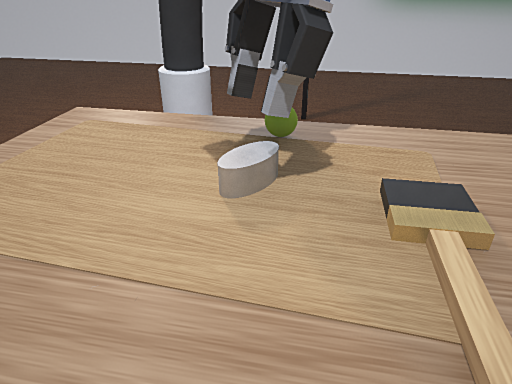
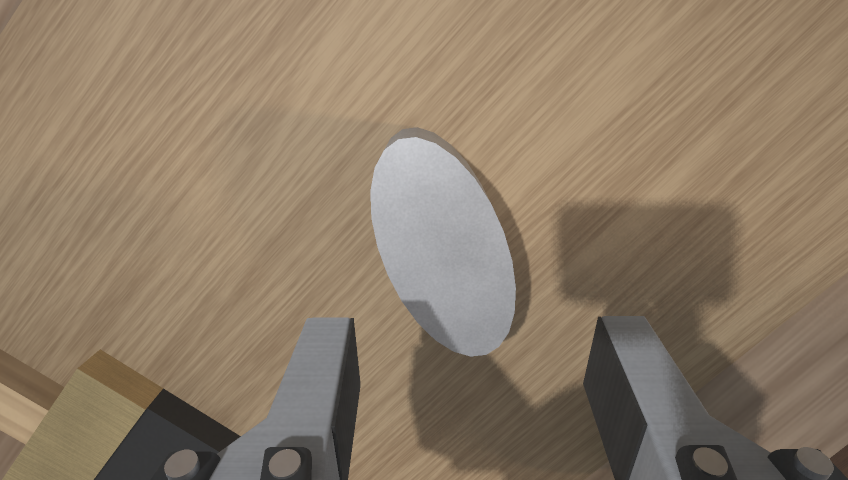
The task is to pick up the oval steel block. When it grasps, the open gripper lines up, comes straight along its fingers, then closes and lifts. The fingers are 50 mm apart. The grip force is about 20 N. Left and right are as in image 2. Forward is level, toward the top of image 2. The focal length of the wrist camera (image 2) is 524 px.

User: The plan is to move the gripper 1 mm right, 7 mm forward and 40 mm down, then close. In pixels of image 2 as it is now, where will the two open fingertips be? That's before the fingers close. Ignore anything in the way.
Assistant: (375, 257) and (551, 256)

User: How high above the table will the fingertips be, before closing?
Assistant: 27 mm

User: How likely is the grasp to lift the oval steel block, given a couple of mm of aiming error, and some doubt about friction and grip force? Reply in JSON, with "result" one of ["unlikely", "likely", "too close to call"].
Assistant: {"result": "unlikely"}

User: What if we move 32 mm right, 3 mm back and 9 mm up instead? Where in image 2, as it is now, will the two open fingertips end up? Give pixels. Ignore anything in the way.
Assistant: (511, 391) and (761, 390)

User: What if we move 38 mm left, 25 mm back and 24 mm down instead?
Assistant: (232, 391) and (415, 390)

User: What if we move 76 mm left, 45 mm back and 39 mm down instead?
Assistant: (135, 415) and (295, 414)

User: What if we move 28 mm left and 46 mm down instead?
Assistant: (282, 274) and (449, 273)

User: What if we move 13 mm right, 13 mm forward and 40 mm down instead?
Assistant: (417, 240) and (596, 239)

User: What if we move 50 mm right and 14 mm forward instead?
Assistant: (598, 295) and (840, 293)
